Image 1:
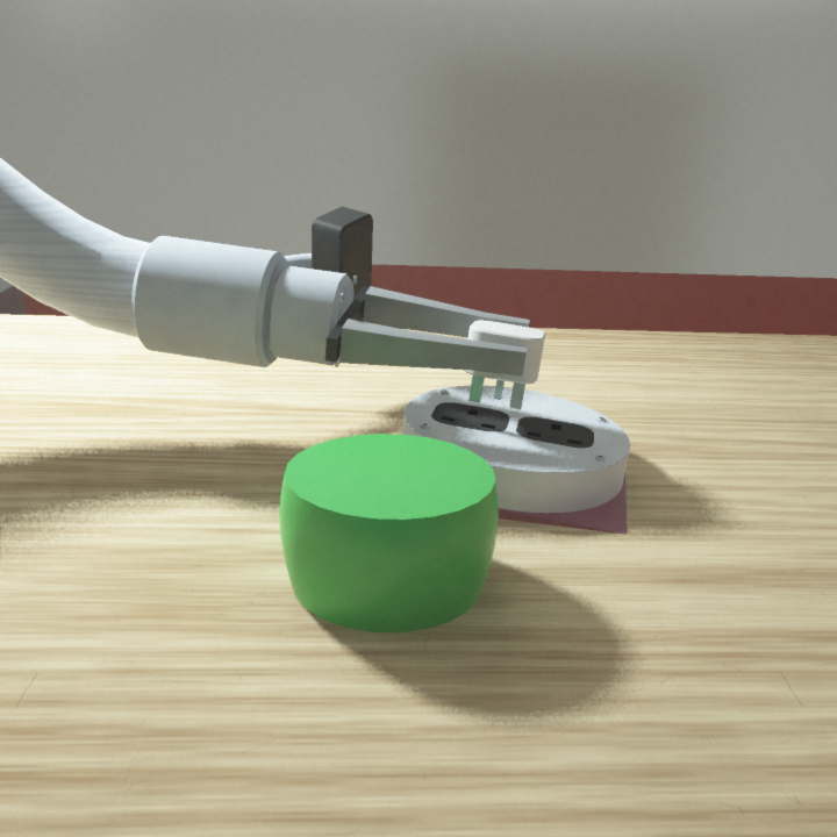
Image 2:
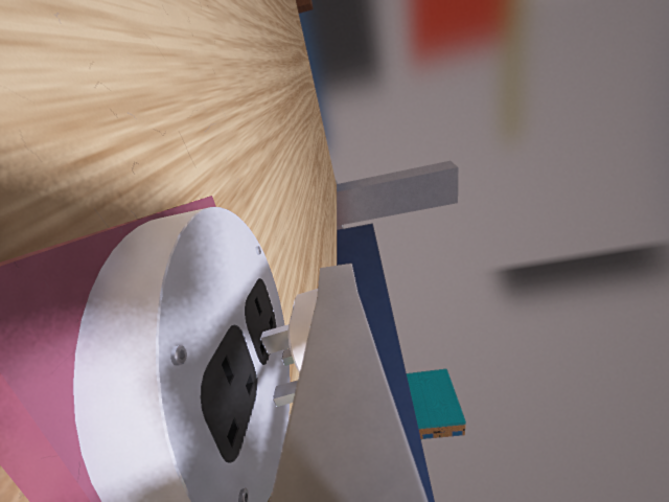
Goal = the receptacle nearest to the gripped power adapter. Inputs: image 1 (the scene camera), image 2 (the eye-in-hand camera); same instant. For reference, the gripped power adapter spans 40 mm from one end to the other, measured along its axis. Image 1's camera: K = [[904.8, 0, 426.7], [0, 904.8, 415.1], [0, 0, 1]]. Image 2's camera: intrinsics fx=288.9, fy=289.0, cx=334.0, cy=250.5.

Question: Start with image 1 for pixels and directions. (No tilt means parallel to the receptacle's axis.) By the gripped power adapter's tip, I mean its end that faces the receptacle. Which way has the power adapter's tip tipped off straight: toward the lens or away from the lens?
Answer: Toward the lens, by 6°.
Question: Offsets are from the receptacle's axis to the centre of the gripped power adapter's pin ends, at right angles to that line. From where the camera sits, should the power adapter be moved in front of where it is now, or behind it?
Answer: behind
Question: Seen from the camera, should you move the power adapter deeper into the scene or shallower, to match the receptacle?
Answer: Deeper
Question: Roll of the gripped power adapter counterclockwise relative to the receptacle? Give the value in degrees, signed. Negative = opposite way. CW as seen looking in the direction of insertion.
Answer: 1
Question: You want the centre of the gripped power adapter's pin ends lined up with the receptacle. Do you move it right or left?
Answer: Left
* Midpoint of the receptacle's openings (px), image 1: (471, 416)
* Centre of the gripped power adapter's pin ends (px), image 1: (496, 400)
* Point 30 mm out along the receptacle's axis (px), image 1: (478, 364)
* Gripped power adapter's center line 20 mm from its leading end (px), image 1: (502, 365)
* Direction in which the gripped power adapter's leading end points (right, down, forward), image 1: [-0.14, 0.96, 0.26]
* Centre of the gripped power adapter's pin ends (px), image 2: (271, 357)
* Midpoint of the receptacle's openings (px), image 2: (234, 386)
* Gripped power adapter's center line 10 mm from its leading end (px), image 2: (294, 351)
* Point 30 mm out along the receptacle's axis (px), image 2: (313, 371)
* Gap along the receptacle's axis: 12 mm
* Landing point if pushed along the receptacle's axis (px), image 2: (244, 362)
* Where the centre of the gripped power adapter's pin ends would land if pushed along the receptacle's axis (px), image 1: (493, 420)
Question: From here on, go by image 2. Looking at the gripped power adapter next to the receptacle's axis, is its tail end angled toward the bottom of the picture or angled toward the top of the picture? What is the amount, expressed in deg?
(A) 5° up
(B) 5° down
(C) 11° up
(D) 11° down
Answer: A
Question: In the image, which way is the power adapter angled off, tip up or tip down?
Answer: Tip down
